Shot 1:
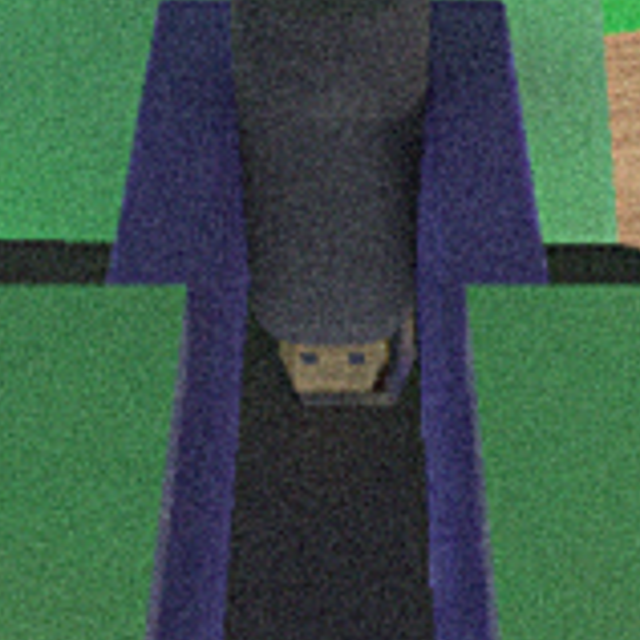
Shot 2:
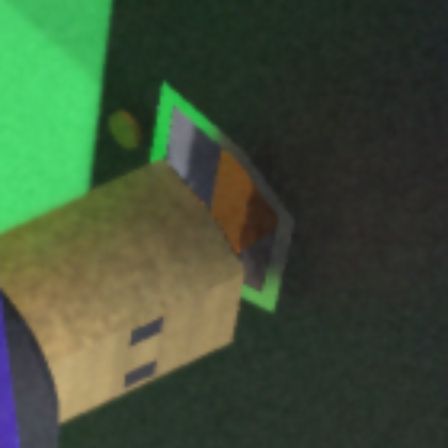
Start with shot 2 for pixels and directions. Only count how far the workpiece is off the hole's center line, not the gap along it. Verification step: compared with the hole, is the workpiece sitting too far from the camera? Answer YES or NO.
YES
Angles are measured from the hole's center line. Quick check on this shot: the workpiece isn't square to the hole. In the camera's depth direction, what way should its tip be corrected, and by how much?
Away from the camera, 4°
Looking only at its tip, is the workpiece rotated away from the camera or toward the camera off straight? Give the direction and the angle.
Toward the camera, 4°
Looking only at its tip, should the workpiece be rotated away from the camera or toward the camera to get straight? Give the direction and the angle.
Away from the camera, 4°
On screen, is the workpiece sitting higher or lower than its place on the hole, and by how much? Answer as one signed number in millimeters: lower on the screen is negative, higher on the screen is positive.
-1.6 mm
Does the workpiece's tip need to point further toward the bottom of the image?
No
